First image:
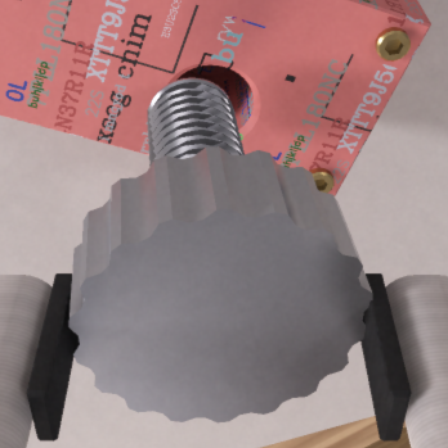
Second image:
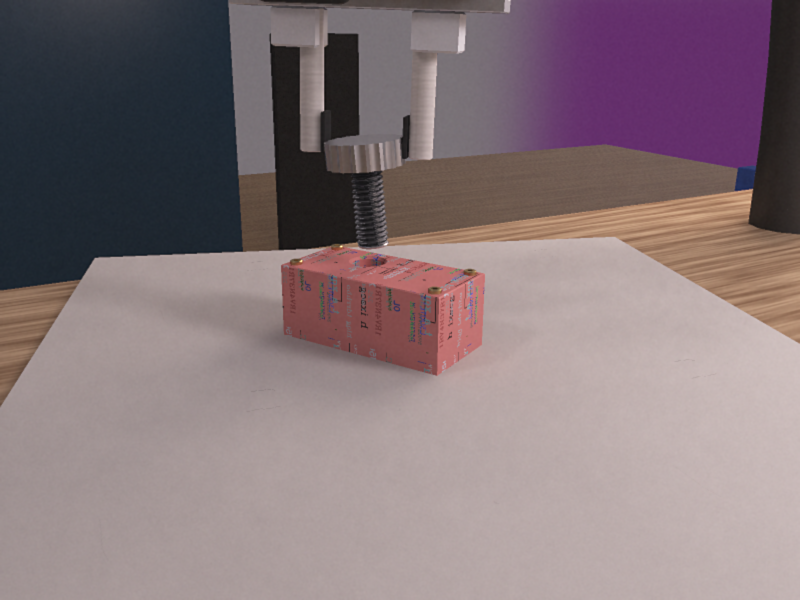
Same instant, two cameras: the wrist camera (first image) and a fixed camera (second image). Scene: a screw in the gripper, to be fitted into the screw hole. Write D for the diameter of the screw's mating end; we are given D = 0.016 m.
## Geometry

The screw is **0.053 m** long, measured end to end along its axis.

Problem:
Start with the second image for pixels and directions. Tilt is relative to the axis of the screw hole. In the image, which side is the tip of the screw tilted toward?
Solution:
Right
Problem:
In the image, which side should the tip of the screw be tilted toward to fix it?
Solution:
Left
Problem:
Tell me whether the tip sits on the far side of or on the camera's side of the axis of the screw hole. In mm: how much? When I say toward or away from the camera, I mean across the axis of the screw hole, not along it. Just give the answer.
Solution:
Camera's side, 5.4 mm
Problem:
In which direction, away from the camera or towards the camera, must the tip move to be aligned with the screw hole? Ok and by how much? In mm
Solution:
Away, 5.4 mm
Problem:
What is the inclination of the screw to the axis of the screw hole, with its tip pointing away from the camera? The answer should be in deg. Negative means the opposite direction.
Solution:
-1
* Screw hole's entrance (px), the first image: [210, 106]
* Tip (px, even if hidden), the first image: [190, 113]
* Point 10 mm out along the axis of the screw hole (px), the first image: [211, 134]
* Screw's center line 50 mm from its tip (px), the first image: [221, 313]
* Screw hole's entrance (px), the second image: [368, 261]
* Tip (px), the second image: [373, 245]
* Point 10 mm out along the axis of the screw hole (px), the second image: [368, 242]
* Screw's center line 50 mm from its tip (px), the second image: [364, 144]
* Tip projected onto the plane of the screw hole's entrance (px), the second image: [373, 264]
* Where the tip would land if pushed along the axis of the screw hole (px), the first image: [190, 86]
